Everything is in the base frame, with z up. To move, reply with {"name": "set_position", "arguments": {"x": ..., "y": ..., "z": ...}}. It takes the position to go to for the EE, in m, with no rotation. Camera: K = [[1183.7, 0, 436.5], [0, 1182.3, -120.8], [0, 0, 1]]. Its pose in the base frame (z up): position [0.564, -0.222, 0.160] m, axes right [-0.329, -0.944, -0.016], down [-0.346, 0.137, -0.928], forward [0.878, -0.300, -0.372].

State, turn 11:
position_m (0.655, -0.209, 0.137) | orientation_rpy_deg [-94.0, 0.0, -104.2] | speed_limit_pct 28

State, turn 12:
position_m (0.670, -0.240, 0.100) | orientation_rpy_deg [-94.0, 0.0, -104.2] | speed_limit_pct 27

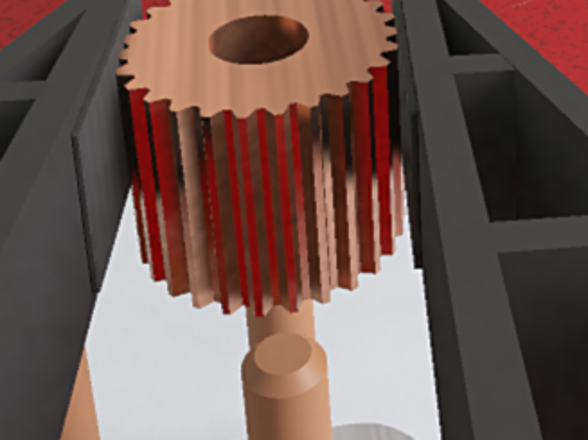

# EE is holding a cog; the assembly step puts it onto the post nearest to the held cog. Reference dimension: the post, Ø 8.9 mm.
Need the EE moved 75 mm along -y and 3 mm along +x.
{"name": "set_position", "arguments": {"x": 0.673, "y": -0.315, "z": 0.100}}
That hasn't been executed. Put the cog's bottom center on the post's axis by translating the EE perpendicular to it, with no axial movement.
{"name": "set_position", "arguments": {"x": 0.670, "y": -0.240, "z": 0.100}}
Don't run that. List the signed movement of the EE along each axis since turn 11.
(0.015, -0.031, -0.037)
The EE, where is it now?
(0.670, -0.240, 0.100)
